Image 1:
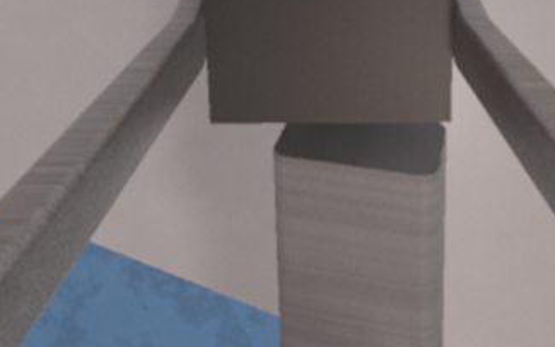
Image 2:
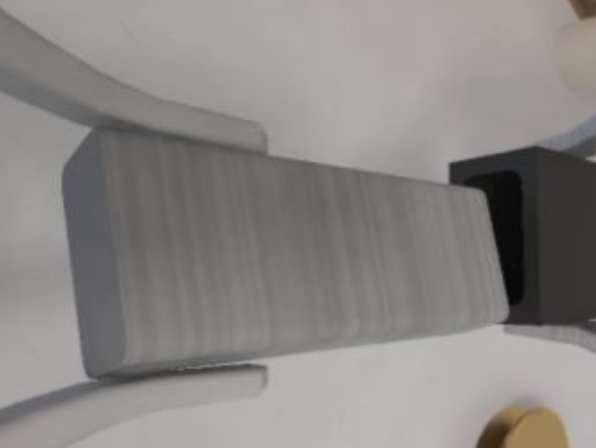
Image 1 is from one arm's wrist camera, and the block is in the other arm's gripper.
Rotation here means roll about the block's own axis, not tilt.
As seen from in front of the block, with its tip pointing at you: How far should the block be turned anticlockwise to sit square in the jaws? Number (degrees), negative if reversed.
13.5
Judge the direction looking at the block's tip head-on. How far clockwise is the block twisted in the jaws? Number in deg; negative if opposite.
13.5
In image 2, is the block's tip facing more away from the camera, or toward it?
Away
